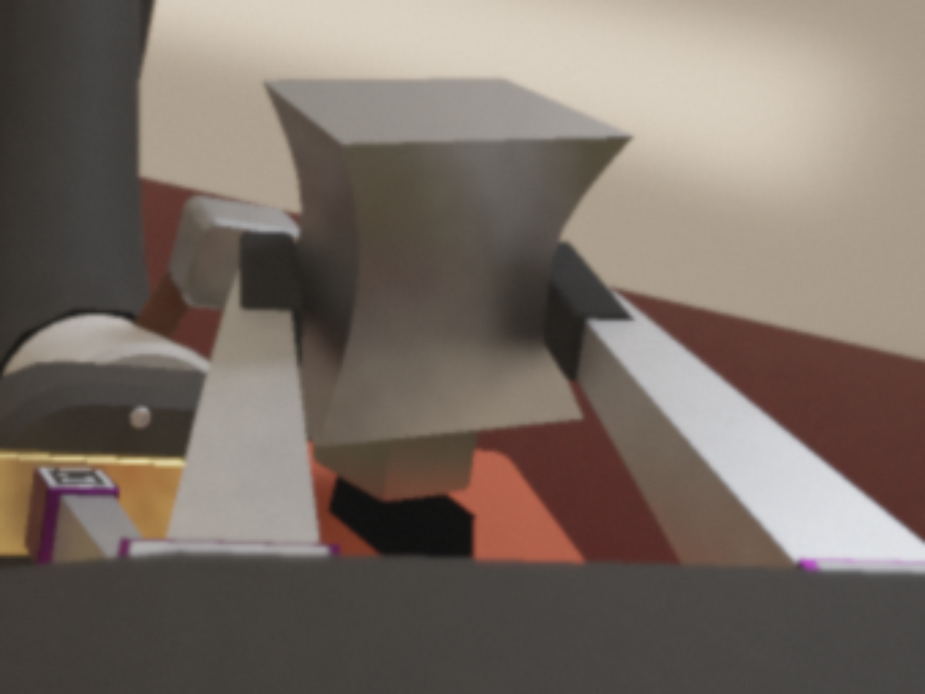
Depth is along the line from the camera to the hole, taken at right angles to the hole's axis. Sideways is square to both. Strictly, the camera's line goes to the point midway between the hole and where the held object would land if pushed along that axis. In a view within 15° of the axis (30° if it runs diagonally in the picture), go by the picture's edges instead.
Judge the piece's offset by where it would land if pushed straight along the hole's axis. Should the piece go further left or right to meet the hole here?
right
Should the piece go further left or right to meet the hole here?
right
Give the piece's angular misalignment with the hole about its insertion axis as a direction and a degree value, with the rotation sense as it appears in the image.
clockwise 2 deg
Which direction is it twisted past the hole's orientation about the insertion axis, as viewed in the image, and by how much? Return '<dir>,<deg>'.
clockwise,2
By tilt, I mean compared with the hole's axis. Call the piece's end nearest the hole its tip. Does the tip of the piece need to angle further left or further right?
Further left
